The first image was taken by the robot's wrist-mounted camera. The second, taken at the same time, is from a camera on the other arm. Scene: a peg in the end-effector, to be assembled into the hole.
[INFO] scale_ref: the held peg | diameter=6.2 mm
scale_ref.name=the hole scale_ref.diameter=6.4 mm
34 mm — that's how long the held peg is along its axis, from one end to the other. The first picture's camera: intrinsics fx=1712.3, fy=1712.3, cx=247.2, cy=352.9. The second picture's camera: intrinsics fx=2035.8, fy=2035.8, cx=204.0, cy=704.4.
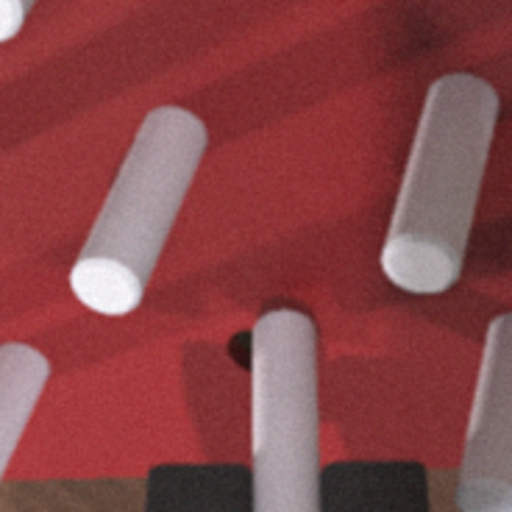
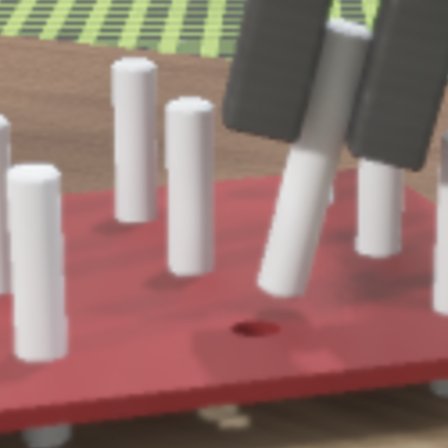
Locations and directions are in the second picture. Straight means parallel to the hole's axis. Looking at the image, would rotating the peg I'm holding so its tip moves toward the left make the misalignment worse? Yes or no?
Yes
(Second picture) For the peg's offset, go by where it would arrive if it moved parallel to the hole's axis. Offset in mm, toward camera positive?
-7 mm
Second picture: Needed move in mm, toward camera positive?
7 mm
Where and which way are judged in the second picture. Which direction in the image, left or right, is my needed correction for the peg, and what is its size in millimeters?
Left, 3 mm
